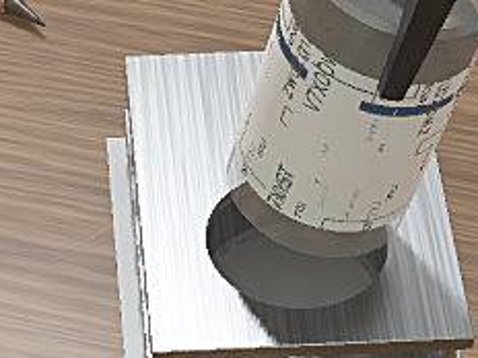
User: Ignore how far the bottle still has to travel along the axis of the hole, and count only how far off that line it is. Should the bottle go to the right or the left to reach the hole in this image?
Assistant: The left

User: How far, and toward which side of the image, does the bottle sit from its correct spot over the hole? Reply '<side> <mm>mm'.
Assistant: right 3.7mm

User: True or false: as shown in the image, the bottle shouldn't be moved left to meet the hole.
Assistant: False

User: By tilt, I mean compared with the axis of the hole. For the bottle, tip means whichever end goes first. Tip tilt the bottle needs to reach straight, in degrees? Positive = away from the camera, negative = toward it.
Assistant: +2°

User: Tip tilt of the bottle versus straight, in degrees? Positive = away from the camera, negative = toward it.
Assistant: -2°

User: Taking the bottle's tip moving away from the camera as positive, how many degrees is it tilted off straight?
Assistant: -2°

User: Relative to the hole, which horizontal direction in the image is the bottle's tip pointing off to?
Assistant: Left

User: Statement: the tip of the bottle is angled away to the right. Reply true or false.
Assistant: false
